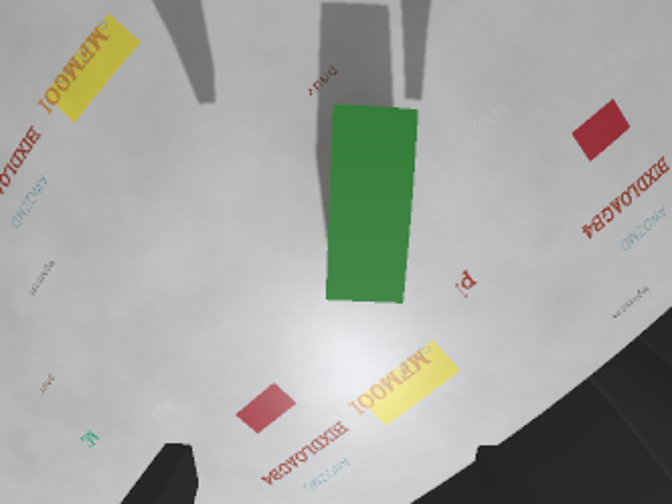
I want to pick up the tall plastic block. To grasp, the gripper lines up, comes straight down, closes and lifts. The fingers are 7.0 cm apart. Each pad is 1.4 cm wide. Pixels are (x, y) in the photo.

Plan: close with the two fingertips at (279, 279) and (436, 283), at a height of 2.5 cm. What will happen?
It's held firmly, and lifts cleanly.
